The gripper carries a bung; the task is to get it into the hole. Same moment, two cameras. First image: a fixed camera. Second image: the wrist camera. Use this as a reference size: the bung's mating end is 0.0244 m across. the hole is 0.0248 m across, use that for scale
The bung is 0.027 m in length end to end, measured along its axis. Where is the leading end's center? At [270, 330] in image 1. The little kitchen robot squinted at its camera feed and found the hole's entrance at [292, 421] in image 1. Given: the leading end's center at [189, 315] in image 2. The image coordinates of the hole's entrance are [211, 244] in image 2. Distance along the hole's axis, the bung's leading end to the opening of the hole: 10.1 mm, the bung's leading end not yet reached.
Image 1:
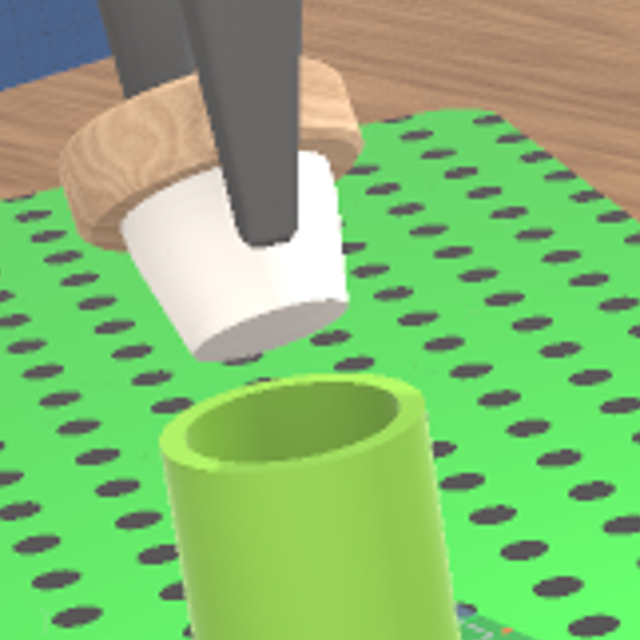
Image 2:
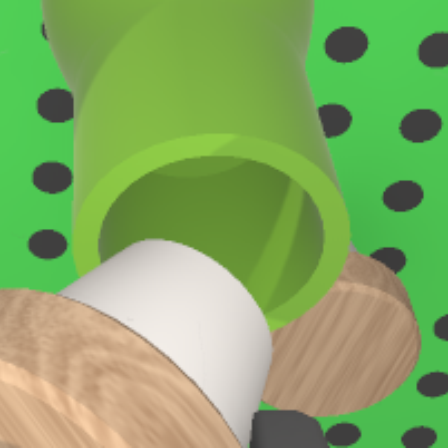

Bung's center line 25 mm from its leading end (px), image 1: [202, 131]
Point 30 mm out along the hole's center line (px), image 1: [252, 171]
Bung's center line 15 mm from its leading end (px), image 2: [112, 422]
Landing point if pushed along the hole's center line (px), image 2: [181, 244]
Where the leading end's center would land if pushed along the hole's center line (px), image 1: [284, 413]
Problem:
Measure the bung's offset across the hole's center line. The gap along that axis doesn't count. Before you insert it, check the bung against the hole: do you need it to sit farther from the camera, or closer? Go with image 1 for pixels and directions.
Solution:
Closer
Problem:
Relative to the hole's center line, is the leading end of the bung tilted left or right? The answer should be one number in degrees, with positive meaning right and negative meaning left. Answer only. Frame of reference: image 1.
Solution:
10
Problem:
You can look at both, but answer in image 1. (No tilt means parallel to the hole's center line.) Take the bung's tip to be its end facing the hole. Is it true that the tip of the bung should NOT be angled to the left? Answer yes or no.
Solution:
no
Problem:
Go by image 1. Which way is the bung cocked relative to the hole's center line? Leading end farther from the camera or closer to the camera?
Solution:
Closer
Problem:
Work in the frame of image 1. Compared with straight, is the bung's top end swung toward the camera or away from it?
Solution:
The top end is swung away from the camera.
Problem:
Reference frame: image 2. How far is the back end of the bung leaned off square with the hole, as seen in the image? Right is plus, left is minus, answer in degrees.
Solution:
-33°
